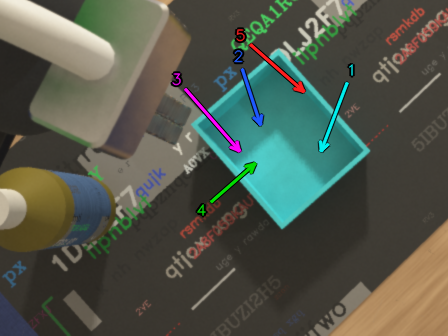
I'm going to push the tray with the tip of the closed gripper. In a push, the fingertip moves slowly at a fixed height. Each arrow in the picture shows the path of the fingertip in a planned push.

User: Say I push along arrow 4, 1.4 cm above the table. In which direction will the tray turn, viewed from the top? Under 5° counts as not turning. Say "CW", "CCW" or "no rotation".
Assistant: no rotation
